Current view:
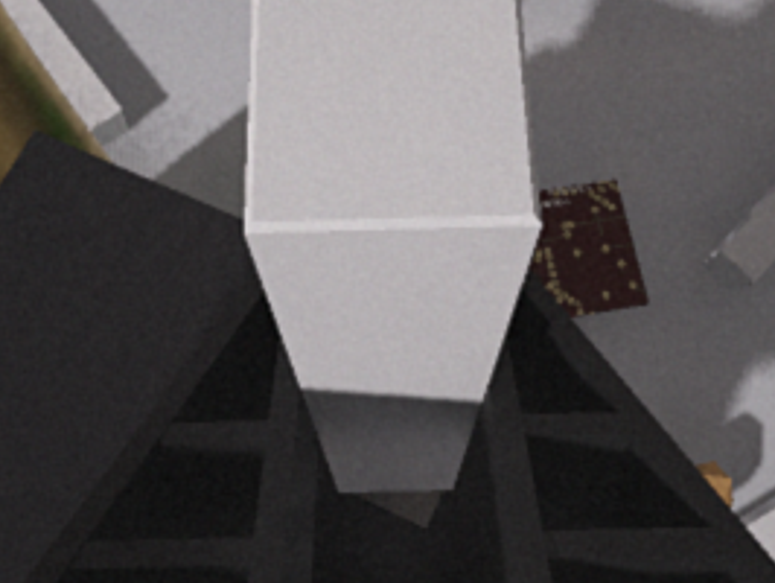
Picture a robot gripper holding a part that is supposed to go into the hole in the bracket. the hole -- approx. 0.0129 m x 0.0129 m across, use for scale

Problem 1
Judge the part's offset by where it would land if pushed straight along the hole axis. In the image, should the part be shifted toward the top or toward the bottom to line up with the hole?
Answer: Toward the bottom

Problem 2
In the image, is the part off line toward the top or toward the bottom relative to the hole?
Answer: Toward the top

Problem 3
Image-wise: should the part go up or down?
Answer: Down

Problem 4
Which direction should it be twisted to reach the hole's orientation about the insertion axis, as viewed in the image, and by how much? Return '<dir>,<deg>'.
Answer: clockwise,26

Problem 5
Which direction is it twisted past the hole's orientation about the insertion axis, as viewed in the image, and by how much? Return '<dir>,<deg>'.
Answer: counterclockwise,26

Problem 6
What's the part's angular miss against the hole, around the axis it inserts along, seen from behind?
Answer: 26 degrees counterclockwise

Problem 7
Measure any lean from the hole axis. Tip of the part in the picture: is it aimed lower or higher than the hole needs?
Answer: lower

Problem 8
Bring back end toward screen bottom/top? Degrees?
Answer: Toward screen bottom, 3°
